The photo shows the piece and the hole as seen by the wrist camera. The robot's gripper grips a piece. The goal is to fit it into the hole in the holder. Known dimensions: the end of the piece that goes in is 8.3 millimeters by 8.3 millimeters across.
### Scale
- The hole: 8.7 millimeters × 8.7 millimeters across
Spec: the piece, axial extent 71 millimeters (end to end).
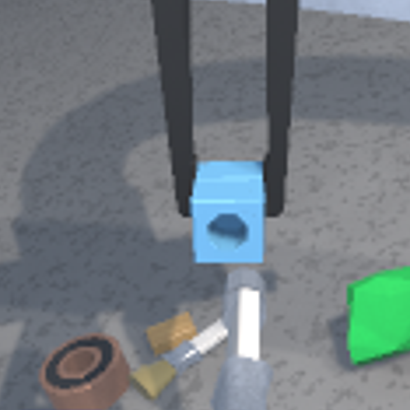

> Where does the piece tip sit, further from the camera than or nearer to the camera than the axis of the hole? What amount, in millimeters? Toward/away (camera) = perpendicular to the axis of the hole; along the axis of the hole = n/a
Further, 7 mm
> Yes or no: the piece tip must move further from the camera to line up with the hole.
No
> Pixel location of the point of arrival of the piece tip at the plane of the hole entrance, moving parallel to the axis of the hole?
(246, 261)
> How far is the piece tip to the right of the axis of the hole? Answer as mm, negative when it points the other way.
+5
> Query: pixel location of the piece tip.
(244, 284)
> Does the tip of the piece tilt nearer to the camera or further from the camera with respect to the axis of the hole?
Nearer
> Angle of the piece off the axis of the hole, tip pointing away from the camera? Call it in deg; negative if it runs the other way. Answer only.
-3.0
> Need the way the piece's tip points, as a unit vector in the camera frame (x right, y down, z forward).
[-0.07, -0.60, 0.79]
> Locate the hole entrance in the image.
(227, 232)
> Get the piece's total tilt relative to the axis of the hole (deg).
3.1°
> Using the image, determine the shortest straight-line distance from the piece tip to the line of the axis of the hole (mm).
8 mm
